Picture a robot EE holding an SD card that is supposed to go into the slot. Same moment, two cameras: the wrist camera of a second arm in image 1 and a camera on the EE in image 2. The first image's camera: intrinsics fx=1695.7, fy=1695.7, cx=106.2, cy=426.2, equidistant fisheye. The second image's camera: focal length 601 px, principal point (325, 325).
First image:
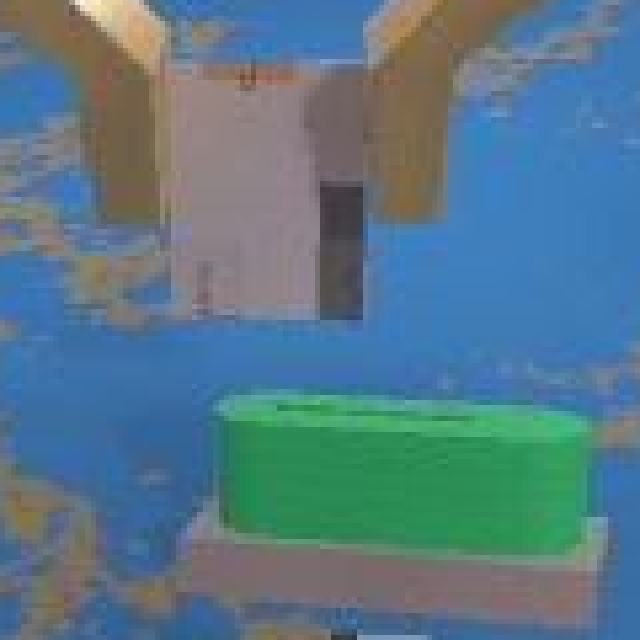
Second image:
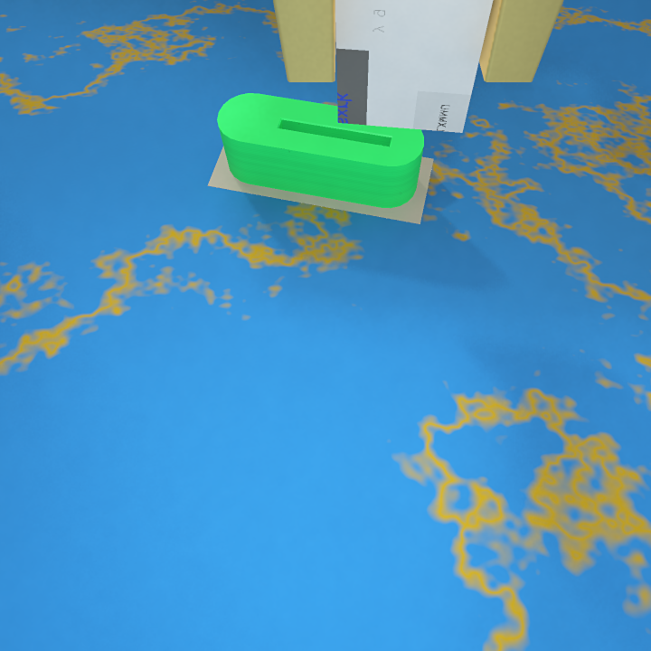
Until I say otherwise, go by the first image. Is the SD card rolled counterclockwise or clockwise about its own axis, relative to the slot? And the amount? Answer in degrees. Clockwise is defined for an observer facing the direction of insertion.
5 deg counterclockwise
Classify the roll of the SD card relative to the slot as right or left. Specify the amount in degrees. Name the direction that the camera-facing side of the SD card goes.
5 deg right
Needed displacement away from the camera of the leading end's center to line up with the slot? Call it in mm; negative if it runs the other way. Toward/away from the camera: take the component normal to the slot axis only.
-7.7
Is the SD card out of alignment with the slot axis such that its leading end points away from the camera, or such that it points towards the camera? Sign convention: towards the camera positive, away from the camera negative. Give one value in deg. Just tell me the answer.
-1
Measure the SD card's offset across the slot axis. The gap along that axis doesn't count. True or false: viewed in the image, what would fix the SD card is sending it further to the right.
True
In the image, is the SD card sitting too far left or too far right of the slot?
Left
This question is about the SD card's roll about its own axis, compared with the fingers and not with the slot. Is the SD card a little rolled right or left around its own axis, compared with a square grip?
left
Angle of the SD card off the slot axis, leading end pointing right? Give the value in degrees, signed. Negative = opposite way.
-1
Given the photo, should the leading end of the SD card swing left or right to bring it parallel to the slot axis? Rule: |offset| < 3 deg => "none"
none
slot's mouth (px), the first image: (372, 412)
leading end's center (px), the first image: (267, 316)
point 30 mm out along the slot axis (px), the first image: (373, 165)
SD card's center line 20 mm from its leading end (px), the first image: (267, 156)
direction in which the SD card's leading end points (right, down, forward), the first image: [0.02, 0.96, 0.29]
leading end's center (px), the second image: (399, 124)
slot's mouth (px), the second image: (334, 132)
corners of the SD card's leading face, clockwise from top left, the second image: (339, 115), (462, 125), (462, 133), (337, 123)
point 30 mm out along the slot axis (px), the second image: (332, 5)
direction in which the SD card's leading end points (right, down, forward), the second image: [0.04, 0.44, 0.90]
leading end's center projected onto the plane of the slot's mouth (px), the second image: (395, 160)
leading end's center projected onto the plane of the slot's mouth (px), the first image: (268, 395)
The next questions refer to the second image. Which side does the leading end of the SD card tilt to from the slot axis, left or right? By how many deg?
1 deg right
